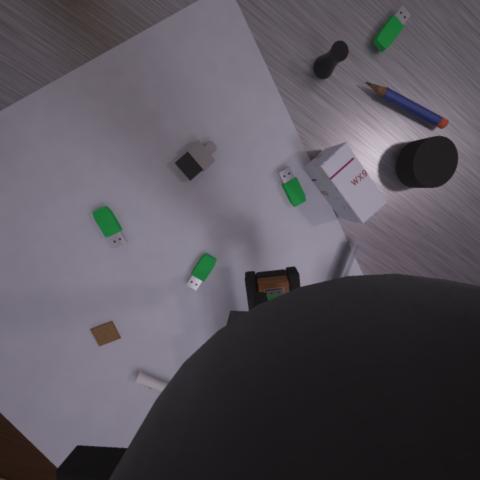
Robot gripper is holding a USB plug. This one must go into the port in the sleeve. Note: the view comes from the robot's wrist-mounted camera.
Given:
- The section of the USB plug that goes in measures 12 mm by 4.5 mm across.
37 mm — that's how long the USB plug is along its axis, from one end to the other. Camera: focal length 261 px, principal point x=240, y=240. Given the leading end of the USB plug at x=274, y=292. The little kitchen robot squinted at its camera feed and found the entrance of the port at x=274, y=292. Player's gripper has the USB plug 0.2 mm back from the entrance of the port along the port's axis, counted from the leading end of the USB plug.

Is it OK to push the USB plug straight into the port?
Yes. It's lined up and straight, so push it straight in.
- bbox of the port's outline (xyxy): [265, 288, 283, 296]
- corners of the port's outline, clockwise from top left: x=265, y=290, x=282, y=288, x=283, y=294, x=265, y=296
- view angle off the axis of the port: 23°
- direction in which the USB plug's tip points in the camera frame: [0.04, -0.20, 0.98]
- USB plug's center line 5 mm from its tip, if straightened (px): x=275, y=295
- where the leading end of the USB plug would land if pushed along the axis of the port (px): x=274, y=292
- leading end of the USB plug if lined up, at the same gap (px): x=274, y=292
